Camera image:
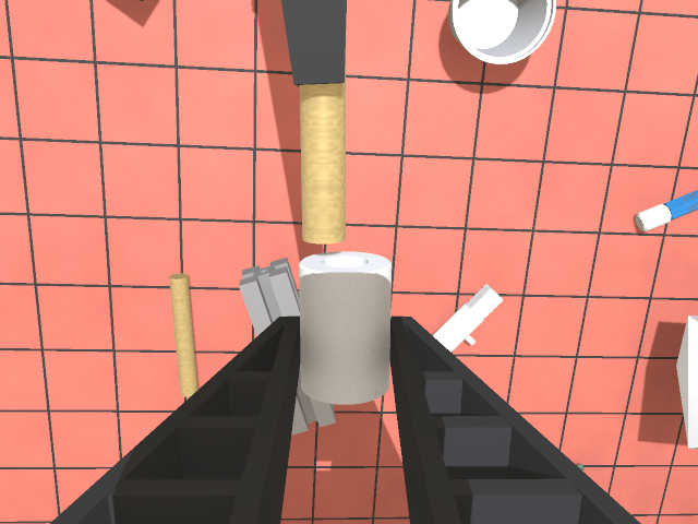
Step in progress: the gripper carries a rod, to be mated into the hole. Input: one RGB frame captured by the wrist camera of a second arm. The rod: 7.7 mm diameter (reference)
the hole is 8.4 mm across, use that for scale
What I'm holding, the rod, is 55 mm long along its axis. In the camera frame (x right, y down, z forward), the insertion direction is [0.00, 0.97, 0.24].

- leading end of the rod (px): x=324, y=238
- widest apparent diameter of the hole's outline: 46 px
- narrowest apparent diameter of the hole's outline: 11 px
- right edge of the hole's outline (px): x=368, y=261
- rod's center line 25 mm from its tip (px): x=322, y=93
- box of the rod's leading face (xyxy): [302, 234, 345, 244]
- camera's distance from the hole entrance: 11.4 cm
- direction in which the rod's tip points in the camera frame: [0.00, 0.97, 0.26]
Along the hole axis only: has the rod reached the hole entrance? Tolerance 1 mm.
no
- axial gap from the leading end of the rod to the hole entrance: 4.2 mm
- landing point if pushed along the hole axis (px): x=324, y=261
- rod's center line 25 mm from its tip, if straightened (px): x=322, y=93
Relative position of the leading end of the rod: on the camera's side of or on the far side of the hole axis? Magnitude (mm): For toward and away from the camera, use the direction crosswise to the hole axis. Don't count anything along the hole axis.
camera's side, 0.2 mm
